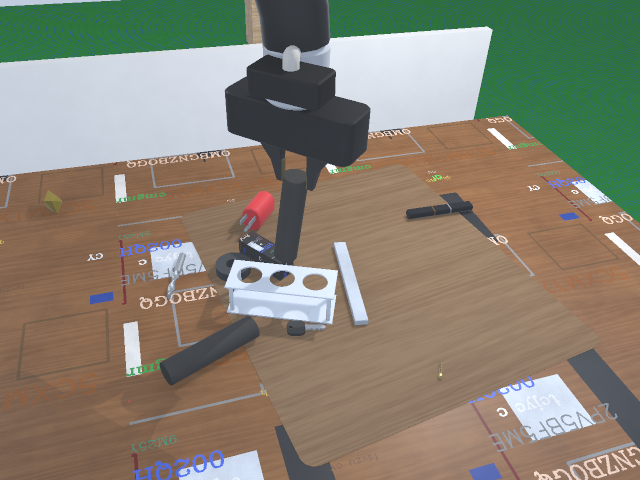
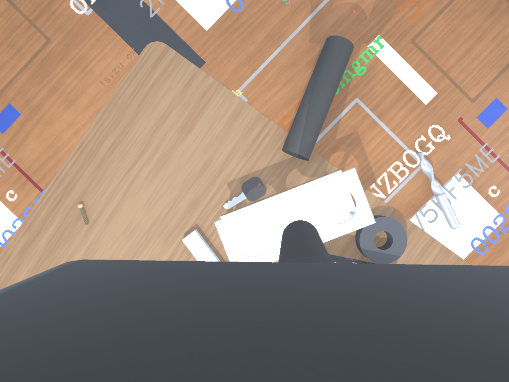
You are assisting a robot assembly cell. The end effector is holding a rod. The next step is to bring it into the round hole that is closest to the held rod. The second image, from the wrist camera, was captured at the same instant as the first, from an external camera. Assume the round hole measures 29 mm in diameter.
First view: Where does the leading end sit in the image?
[285, 254]
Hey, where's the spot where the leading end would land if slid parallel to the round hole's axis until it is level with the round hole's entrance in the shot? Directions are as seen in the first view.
[285, 274]
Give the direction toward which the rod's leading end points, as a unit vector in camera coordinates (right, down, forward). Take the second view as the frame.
[0.12, -0.05, 0.99]
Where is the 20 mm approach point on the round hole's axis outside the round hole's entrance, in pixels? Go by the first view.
[282, 264]
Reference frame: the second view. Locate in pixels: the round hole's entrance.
[295, 222]
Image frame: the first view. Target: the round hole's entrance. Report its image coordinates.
[282, 278]
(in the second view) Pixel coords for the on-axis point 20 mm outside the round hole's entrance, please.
[298, 226]
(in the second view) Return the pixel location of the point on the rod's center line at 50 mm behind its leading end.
[303, 257]
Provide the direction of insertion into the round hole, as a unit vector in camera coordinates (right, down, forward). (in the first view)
[-0.03, 0.79, 0.62]
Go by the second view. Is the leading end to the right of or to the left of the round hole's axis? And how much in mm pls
0 mm
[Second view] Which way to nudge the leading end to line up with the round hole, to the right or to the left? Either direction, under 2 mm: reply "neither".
neither
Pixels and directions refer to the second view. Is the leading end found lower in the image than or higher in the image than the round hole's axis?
Lower
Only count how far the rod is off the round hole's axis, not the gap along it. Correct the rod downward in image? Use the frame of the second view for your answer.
No
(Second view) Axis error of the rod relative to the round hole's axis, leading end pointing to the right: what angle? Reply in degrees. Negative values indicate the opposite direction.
6
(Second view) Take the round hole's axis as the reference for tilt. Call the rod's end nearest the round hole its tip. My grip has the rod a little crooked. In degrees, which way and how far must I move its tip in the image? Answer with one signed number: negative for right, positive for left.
6°
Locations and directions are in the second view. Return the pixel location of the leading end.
[300, 238]
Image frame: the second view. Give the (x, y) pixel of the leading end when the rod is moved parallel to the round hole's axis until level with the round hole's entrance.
[295, 231]
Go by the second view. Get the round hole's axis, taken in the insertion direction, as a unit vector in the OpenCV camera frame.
[0.01, -0.03, 1.00]
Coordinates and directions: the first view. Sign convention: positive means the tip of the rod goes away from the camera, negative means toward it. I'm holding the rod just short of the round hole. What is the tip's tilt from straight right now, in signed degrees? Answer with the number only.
2
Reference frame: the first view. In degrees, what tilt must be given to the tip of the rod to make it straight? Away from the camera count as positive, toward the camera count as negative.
-2°
